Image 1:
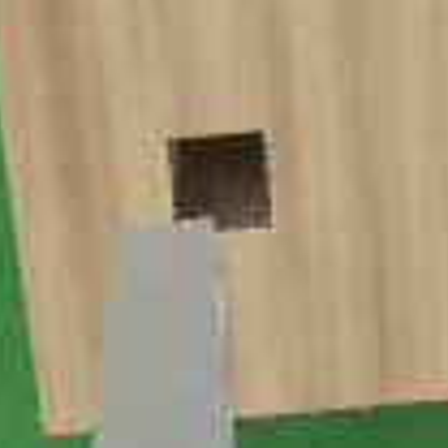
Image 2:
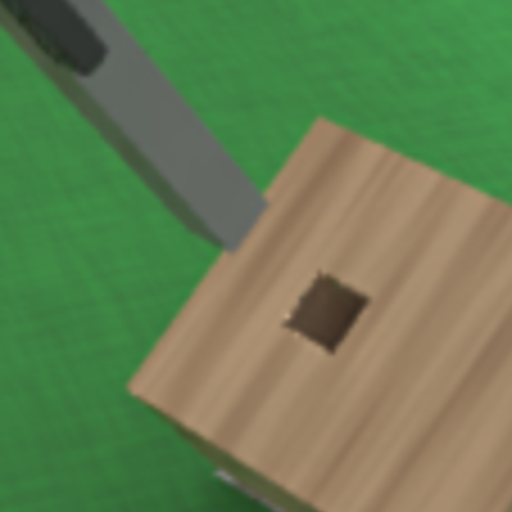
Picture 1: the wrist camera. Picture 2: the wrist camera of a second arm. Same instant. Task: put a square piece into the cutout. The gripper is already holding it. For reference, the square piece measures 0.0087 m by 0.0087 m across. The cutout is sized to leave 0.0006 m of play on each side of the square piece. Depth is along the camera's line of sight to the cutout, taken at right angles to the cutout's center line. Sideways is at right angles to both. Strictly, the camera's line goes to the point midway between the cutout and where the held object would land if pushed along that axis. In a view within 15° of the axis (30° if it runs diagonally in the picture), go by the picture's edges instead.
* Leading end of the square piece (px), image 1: x=170, y=270
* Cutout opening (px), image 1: x=220, y=184
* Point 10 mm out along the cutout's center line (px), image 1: x=221, y=210
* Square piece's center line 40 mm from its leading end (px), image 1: x=169, y=439
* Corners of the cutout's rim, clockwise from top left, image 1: x=166, y=140, x=265, y=130, x=272, y=227, x=176, y=236
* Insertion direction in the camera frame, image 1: [0.01, -0.43, 0.90]
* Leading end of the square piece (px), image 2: x=228, y=217
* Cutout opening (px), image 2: x=326, y=311
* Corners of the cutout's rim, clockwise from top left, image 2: x=319, y=271, x=371, y=298, x=332, y=353, x=282, y=324
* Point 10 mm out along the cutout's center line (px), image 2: x=301, y=283
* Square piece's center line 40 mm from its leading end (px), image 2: x=100, y=69
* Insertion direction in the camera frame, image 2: [0.44, 0.45, 0.78]
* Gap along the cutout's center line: 27.2 mm
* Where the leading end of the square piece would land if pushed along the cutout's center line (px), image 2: x=300, y=300
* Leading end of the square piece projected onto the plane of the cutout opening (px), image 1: x=172, y=192
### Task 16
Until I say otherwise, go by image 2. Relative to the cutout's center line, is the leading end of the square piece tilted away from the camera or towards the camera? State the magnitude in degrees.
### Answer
0 degrees
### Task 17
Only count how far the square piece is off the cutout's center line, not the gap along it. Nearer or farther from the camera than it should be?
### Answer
farther
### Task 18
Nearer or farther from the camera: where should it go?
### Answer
nearer
